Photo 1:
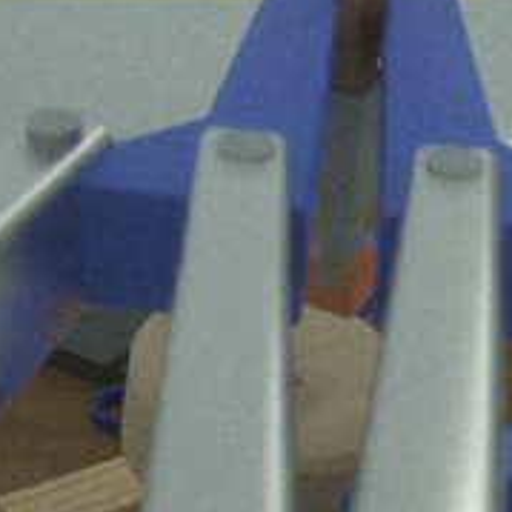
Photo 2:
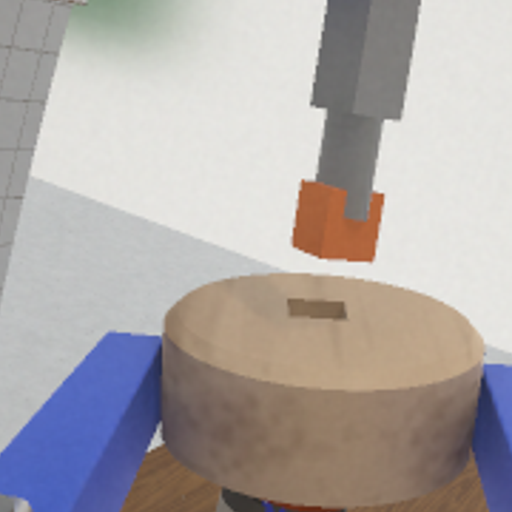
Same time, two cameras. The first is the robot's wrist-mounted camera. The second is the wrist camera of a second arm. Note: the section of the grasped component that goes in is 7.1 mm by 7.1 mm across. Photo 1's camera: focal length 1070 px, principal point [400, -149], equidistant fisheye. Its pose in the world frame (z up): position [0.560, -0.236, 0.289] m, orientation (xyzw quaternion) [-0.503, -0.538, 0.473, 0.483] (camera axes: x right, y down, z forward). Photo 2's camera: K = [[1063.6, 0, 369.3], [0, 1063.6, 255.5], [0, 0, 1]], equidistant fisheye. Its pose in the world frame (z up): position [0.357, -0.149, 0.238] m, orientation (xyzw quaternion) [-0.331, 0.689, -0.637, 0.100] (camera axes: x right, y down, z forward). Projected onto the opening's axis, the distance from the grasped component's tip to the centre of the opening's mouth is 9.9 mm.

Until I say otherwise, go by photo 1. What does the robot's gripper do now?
Tilt the grasped component's tail end 8° right, pivoting on its tip. Roll it 27° clockwise, as seen from its tail end. Move the grasped component 7 mm left and 7 mm towards the camera. Then push it straight in.
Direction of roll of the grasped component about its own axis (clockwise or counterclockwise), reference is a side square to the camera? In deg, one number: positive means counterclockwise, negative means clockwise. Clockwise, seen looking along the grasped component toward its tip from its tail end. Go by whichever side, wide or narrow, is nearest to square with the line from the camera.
-23
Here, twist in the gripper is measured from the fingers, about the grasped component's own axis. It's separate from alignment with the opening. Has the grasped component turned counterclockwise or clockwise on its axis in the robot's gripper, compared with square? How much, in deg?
23° clockwise
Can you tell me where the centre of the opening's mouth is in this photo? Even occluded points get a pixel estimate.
[267, 374]
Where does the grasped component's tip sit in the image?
[337, 299]
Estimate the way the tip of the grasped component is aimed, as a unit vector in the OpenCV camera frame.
[-0.09, 0.97, 0.21]
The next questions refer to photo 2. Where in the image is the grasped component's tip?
[331, 254]
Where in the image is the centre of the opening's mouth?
[317, 309]
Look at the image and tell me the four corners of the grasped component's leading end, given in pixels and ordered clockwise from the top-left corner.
[290, 246], [342, 250], [373, 263], [320, 259]
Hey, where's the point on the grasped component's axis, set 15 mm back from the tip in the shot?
[352, 125]
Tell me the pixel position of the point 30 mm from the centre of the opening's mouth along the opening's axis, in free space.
[337, 72]
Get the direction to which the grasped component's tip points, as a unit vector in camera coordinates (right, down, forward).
[-0.16, 0.98, 0.14]
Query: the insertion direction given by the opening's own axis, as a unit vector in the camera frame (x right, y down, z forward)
[-0.09, 0.96, 0.26]
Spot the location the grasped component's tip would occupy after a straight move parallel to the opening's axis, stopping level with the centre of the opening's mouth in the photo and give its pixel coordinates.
[324, 336]
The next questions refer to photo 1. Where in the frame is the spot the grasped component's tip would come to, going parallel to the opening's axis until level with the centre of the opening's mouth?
[324, 353]
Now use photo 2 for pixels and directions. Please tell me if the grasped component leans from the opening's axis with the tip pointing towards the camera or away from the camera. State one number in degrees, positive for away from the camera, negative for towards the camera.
-7
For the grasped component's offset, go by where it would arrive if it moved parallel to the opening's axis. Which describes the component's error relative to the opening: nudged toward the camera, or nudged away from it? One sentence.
It's nudged toward the camera.
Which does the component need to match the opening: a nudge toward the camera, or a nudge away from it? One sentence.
It needs a nudge away from the camera.
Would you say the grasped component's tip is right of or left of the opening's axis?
right
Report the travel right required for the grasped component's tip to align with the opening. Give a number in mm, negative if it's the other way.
-1
